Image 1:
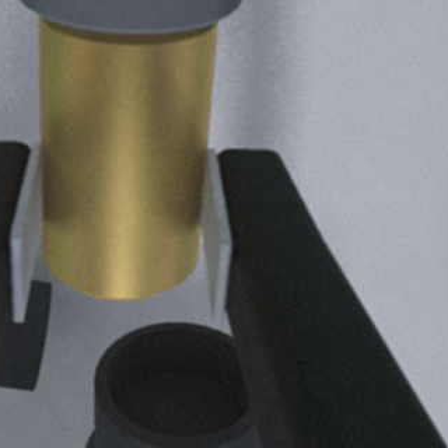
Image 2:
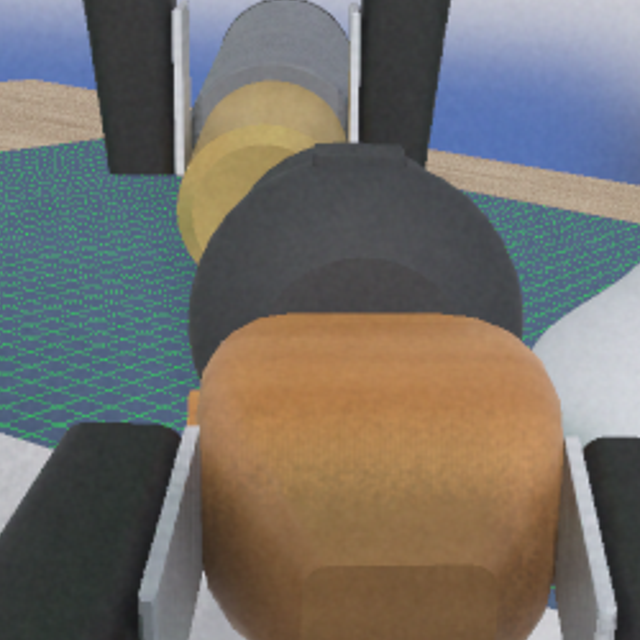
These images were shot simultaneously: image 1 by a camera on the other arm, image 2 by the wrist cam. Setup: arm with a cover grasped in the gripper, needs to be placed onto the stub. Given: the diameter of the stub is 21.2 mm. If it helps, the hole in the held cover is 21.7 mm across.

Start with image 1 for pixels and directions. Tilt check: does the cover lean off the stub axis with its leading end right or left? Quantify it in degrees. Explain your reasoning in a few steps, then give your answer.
Leading end at (181, 378)
10 mm back along its center line: (178, 428)
If it were straight, that would be at (177, 428)
The difference has a component of 1.4 px right
At about 6.58 px/mm, that's 1.4 / 6.58 = 0.2 mm
Its tail end leans asin(0.2 / 10) = 1° that way, so its leading end points left
So: left, 1°
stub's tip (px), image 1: (120, 260)
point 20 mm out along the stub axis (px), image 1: (116, 372)
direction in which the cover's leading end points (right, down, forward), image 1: [0.01, -0.90, -0.44]
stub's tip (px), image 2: (264, 215)
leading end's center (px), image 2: (347, 260)
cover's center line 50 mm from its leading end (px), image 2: (373, 441)
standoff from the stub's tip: 20.6 mm
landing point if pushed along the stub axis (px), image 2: (344, 214)
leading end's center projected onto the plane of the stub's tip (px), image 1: (190, 264)
